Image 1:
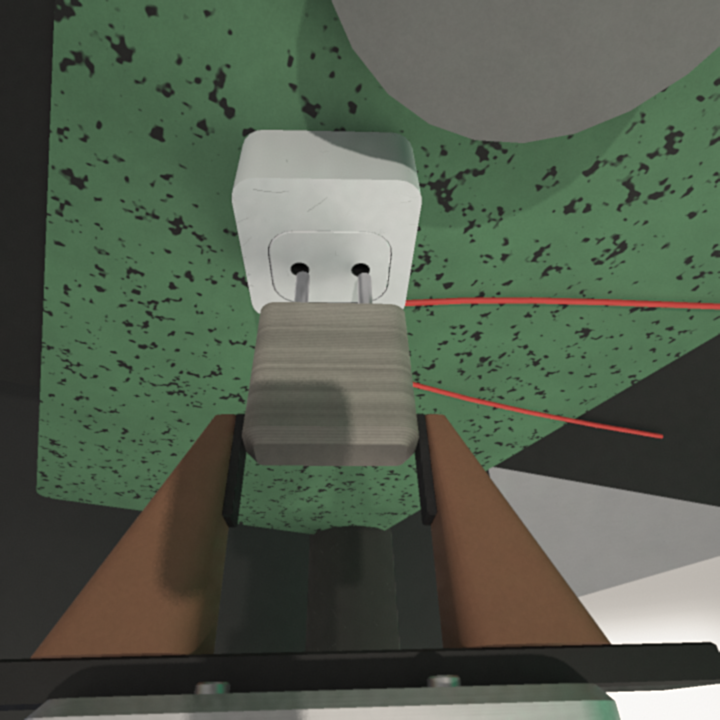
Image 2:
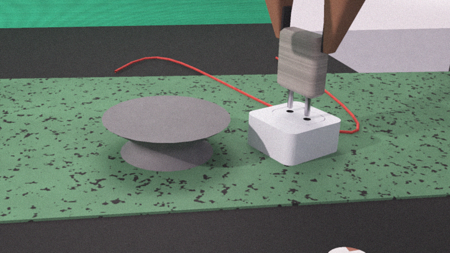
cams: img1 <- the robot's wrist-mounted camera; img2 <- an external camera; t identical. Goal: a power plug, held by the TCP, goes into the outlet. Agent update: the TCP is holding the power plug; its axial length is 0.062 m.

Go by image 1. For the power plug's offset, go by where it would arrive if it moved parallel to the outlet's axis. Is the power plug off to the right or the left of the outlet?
It's off to the right.

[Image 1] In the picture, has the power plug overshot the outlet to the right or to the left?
It has overshot to the right.

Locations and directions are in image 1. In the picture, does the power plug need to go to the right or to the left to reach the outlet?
It needs to go to the left.

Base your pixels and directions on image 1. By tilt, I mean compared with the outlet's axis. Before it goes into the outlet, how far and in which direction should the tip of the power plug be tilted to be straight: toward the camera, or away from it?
2° toward the camera

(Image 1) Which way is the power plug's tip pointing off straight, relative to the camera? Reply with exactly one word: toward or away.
away
